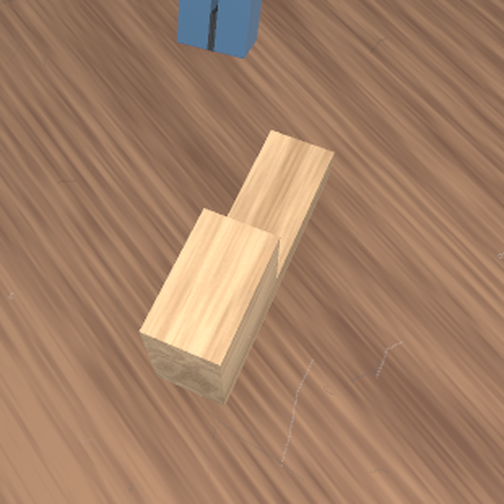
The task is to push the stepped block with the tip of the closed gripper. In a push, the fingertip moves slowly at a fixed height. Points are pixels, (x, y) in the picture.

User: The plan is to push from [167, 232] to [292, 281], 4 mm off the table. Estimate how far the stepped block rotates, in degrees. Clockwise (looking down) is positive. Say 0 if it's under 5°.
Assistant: 51
